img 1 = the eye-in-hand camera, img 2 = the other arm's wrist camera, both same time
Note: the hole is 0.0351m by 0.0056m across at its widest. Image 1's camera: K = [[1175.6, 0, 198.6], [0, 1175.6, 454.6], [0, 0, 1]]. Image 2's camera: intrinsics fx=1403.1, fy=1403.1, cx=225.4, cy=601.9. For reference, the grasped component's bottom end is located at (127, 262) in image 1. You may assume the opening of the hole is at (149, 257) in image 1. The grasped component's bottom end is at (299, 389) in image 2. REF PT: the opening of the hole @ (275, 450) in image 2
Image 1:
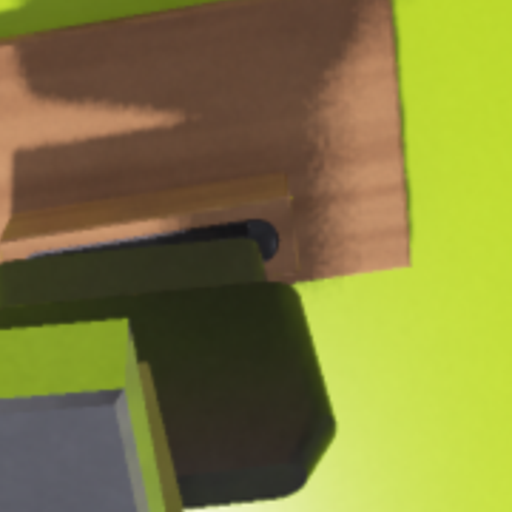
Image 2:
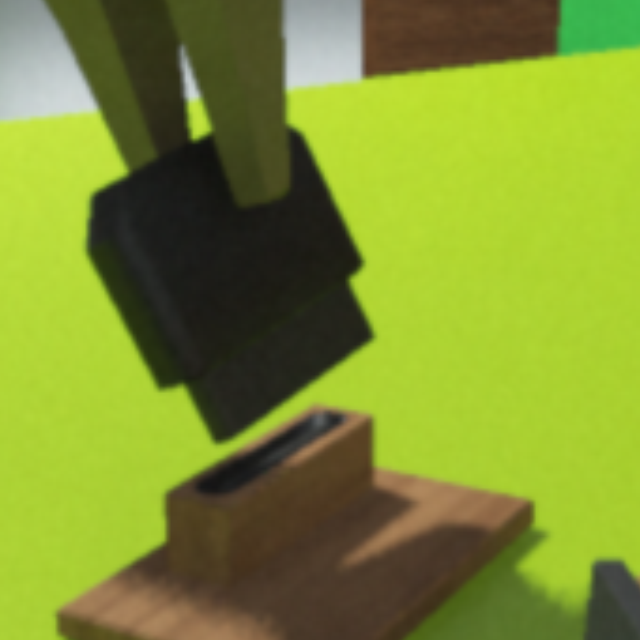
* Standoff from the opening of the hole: 9 mm
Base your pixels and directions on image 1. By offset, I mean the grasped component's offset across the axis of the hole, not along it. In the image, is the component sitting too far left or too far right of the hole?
Left
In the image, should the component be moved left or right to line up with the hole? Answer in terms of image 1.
Right
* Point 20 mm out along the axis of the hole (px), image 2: (271, 315)
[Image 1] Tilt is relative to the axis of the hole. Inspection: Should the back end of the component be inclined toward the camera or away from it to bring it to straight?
The back end should be inclined 23° toward the camera.
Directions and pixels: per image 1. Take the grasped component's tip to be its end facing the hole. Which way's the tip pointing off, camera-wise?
Toward the camera.
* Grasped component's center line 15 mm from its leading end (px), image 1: (142, 350)
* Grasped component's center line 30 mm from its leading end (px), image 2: (200, 192)
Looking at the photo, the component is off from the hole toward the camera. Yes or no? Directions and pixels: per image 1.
Yes
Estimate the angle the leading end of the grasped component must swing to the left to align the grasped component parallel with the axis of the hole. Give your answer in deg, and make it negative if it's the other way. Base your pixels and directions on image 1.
-14
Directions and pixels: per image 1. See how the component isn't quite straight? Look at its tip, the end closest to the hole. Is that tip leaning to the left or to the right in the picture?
Left
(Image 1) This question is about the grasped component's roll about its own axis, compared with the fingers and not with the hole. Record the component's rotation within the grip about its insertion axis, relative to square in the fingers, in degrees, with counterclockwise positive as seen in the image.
-6°
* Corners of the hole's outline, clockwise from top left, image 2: (190, 488), (319, 411), (351, 417), (224, 496)
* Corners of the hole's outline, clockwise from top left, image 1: (22, 257), (270, 219), (275, 258), (31, 294)
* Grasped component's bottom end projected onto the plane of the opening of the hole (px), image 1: (131, 238)
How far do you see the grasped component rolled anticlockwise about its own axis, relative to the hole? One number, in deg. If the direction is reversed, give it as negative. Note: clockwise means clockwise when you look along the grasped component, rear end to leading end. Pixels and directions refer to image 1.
-9
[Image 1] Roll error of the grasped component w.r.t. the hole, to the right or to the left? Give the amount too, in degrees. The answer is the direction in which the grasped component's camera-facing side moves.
Right, 9°
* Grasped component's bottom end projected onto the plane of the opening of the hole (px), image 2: (299, 450)
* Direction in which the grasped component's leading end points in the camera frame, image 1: [-0.16, -0.81, 0.57]
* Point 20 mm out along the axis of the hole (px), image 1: (140, 314)
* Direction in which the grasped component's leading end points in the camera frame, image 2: [0.46, 0.85, 0.26]
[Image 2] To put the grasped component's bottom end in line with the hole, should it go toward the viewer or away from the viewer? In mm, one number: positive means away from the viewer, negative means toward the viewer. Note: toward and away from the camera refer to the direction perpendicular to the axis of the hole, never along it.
0
